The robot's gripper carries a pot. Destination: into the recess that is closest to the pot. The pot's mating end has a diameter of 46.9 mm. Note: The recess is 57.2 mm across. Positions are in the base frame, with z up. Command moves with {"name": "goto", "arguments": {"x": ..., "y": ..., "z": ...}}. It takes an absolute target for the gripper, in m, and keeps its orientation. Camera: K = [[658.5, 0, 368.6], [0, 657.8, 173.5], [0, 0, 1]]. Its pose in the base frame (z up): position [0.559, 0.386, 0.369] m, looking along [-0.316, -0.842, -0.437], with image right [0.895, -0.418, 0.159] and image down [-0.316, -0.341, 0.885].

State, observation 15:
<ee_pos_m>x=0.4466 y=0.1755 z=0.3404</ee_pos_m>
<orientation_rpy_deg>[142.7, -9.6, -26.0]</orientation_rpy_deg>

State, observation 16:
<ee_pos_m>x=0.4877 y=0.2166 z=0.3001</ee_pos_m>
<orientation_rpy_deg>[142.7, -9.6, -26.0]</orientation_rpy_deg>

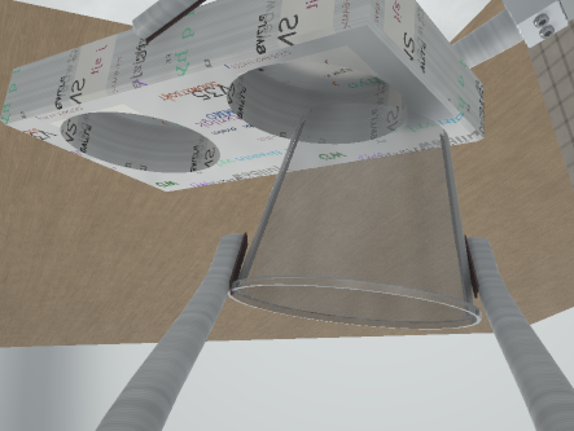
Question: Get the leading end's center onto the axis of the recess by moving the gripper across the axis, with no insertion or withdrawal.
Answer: {"name": "goto", "arguments": {"x": 0.4707, "y": 0.2215, "z": 0.2961}}

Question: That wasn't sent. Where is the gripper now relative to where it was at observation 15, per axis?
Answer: x=0.0411 y=0.0411 z=-0.0403

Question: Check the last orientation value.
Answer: [142.7, -9.6, -26.0]
